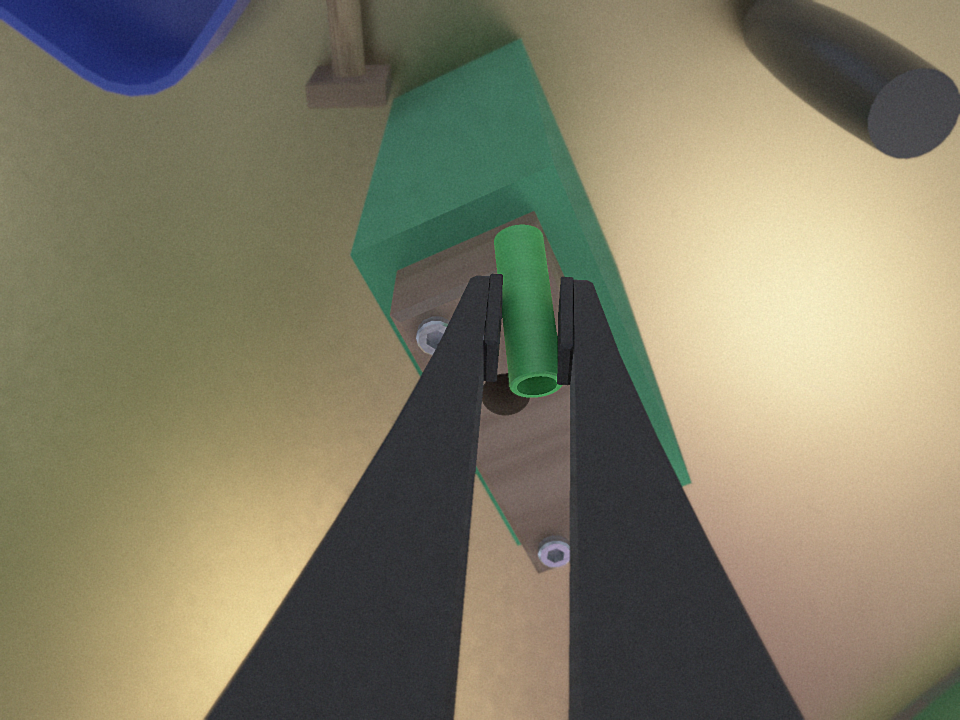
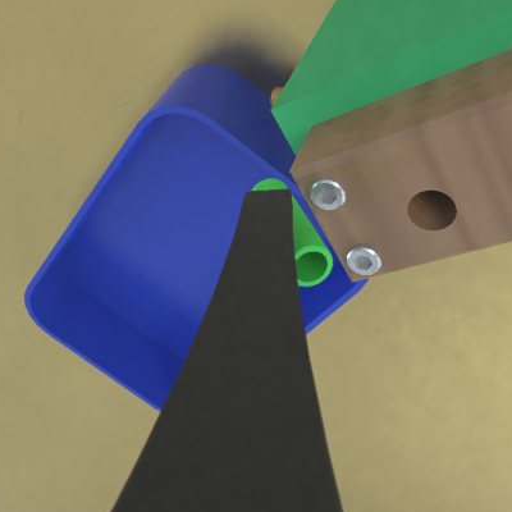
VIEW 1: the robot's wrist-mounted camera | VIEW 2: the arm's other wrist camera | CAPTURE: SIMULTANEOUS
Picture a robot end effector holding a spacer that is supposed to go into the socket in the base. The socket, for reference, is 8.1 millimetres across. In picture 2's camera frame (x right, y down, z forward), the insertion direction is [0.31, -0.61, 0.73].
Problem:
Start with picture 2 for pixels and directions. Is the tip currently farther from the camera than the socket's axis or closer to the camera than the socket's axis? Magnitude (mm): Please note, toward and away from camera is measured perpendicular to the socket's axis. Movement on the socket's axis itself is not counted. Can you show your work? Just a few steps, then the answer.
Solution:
Picture 2: tip at (269, 197), socket at (431, 210)
Picture 1: tip at (518, 239), socket at (505, 394)
Let g be the gap along the axis, d the offset away from picture 2's camera, and s the offset to the right in picture 2
s ≈ -27.0 mm
In picture 2 it looks 2.8 mm out along the axis: 0.55 g + 0.82 d + 0.15 s = 2.8
In picture 1 it looks -22.4 mm out along the axis: 0.53 g - 0.31 d + 0.79 s = -22.4
Solving: g = 2.1 mm, d = 7.0 mm
So: 7.0 mm farther
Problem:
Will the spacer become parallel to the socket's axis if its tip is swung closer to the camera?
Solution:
Yes
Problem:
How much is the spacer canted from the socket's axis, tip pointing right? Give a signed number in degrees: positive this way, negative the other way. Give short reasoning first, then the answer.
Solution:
Tip at (269, 197)
20 mm back along its center line: (302, 253)
If it were straight, that would be at (234, 264)
The difference has a component of 59.9 px right
At about 6.38 px/mm, that's 59.9 / 6.38 = 9.4 mm
Its back end leans asin(9.4 / 20) = 28° that way, so its tip points left
So: -28
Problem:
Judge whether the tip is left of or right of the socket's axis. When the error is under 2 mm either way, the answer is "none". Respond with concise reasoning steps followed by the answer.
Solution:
Tip at (269, 197), socket at (431, 210)
Gap along the axis ≈ 2.0 mm
Pushed straight in, it lands at (272, 191)
Its miss has a component of 156.7 px left
Scale that way ≈ 5.8 px/mm
Offset = 156.7 / 5.8 = 27.0 mm
So: Left
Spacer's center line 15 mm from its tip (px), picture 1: (529, 327)
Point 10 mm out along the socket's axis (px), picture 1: (508, 428)
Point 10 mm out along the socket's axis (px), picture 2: (424, 245)
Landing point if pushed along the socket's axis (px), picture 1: (517, 234)
